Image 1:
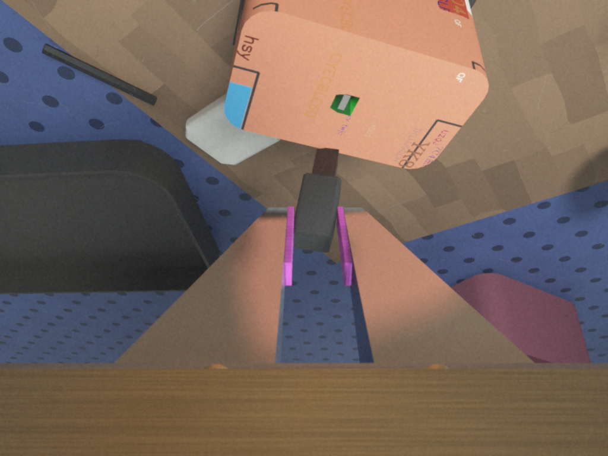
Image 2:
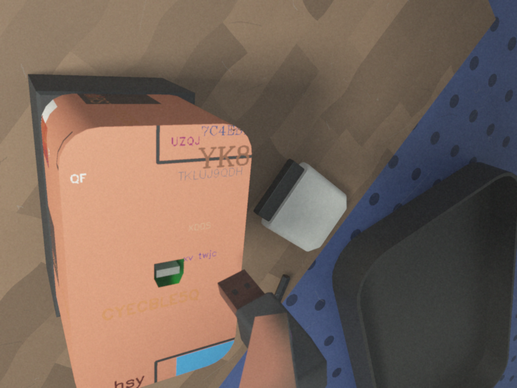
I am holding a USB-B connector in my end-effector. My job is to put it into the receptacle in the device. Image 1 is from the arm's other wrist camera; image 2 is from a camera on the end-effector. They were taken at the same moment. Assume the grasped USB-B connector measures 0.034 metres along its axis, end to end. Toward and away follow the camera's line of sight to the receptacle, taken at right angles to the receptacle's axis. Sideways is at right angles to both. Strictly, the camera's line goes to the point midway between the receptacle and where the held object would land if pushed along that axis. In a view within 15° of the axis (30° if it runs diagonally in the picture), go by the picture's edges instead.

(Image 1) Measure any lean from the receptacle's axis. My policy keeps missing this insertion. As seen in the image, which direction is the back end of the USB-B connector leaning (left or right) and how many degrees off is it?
Left, 7 degrees

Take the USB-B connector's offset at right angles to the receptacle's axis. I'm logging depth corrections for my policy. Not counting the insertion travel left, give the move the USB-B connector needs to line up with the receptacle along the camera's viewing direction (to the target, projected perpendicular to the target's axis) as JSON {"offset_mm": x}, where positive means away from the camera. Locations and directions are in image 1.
{"offset_mm": -12.8}

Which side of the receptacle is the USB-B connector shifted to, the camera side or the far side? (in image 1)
The far side, 12.8 mm.

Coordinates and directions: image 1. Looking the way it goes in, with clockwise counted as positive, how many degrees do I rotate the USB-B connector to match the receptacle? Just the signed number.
+17

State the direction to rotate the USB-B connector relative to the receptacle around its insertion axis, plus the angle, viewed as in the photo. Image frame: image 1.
clockwise, 17°

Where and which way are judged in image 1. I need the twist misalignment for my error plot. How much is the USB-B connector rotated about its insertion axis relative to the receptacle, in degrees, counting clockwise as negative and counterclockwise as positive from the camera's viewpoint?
17°

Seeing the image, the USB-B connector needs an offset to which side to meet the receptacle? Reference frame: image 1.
The right

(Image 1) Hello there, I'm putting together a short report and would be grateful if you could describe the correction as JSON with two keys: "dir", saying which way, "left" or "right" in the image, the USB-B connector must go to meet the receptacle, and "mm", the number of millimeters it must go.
{"dir": "right", "mm": 5.3}
